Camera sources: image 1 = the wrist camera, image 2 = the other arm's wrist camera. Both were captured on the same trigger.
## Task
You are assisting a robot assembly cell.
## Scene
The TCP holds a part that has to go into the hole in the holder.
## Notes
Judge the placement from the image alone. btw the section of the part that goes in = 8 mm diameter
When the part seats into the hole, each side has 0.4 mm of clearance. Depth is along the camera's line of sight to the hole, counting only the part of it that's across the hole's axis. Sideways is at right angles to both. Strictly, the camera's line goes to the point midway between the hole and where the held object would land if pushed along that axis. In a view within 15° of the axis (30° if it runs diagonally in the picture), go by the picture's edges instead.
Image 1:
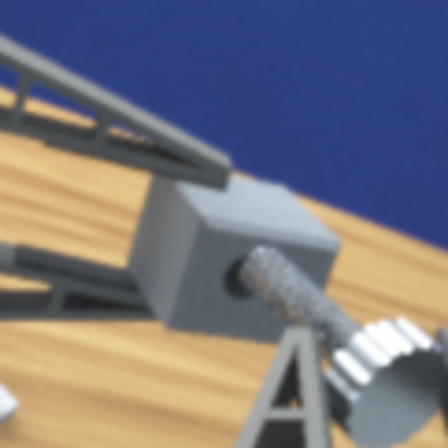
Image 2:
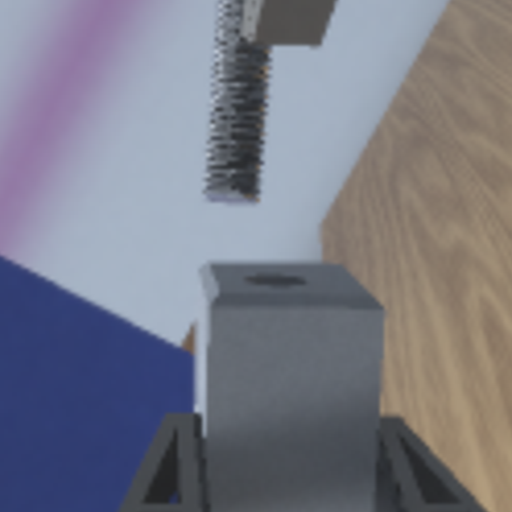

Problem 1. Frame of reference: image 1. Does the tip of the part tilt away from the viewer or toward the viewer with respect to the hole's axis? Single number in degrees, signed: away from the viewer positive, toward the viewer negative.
-13

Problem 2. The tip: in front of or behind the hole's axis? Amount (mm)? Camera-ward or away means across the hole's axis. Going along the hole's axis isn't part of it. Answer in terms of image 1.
6.6 mm in front
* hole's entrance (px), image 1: (245, 278)
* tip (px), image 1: (261, 266)
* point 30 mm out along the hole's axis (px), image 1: (308, 353)
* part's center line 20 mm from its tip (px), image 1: (325, 328)
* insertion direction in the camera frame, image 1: [-0.34, -0.45, 0.83]
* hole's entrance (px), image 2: (275, 280)
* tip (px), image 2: (231, 200)
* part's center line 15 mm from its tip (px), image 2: (240, 89)
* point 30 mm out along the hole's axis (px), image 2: (281, 58)
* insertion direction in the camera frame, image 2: [-0.01, 0.96, 0.28]
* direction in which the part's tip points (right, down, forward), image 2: [-0.08, 0.99, 0.06]
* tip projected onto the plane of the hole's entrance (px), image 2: (229, 284)
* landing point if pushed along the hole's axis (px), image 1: (239, 242)
